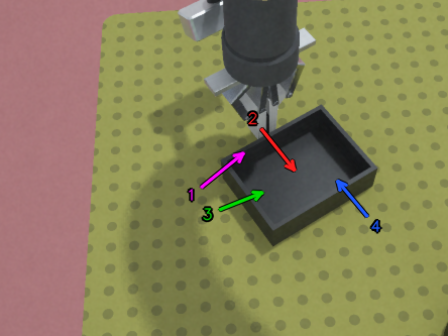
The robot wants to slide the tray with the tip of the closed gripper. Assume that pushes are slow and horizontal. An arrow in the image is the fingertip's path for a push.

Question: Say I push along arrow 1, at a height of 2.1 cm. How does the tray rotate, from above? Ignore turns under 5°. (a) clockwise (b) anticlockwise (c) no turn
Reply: a

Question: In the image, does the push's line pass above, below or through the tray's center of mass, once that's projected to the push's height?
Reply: Above it

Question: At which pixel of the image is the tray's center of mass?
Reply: (297, 175)

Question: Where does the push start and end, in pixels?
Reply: From (201, 186) to (243, 153)
